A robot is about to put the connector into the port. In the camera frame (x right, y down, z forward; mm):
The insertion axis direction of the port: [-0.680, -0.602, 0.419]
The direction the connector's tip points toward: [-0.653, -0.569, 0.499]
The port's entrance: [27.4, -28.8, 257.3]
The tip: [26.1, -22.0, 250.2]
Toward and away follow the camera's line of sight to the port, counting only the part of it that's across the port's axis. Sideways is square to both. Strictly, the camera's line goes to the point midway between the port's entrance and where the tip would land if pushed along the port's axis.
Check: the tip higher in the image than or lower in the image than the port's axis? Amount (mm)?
5.0 mm lower
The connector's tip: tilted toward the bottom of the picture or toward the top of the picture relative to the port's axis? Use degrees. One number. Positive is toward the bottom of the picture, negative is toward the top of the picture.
1
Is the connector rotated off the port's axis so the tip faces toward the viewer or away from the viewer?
away
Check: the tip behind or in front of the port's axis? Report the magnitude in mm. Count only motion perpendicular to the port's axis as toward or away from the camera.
5.9 mm in front
